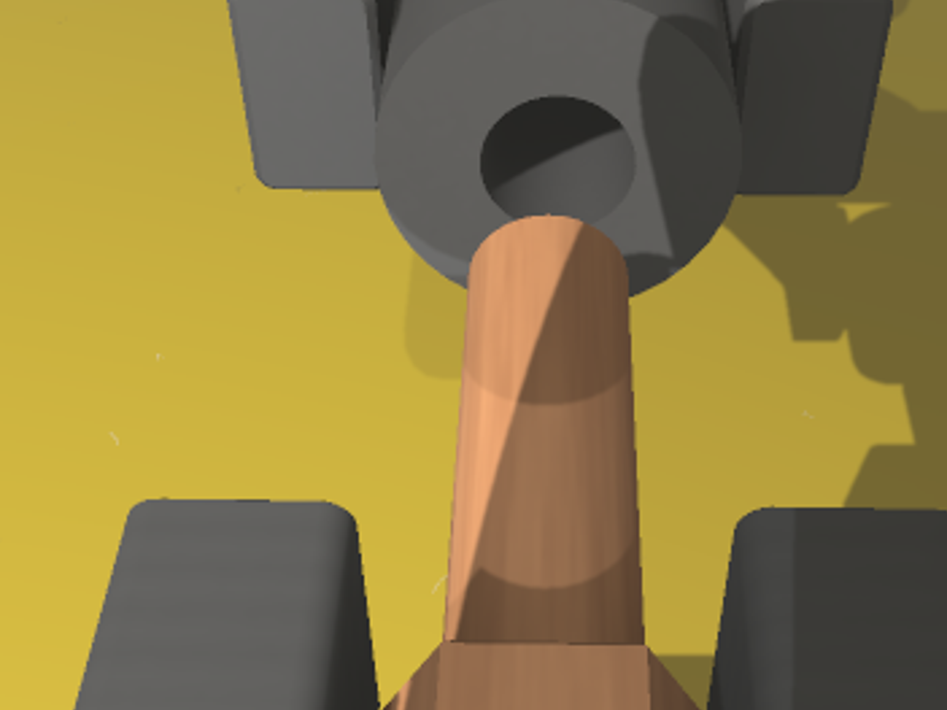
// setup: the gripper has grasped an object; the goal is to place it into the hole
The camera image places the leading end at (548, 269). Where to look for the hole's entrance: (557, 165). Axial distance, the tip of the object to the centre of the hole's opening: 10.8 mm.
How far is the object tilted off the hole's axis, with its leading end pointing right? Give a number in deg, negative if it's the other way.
0
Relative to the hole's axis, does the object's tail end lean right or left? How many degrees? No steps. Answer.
0°
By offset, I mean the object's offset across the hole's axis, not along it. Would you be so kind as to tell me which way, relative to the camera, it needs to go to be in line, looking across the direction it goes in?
Away from the camera
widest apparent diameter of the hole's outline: 156 px
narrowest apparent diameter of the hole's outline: 134 px
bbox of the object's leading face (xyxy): [490, 220, 606, 315]
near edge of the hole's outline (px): (558, 95)
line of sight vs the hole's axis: 33°
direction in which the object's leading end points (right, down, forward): [0.01, -0.74, 0.67]
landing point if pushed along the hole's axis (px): (550, 144)
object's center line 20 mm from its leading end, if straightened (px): (544, 583)
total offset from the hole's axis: 1 mm
